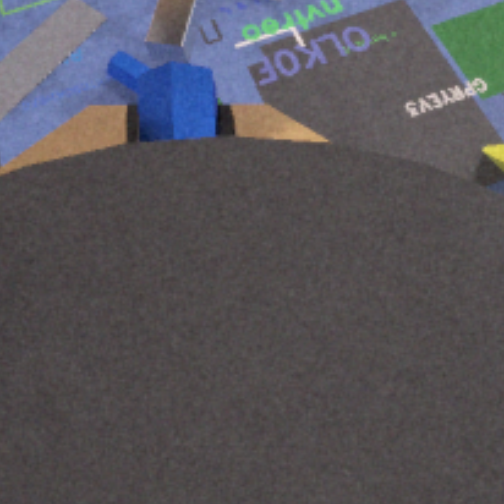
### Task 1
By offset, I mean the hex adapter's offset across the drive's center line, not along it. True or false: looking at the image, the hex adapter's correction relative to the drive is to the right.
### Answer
False
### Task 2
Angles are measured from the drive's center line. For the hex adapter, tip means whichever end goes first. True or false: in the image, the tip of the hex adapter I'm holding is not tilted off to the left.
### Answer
False
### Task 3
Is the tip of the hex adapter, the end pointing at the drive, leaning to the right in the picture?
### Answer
No
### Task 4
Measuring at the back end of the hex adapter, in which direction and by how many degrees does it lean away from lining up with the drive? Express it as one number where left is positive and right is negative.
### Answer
-16°
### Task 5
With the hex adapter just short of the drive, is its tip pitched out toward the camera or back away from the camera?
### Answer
Back away from the camera
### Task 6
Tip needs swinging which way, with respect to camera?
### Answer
Toward the camera.
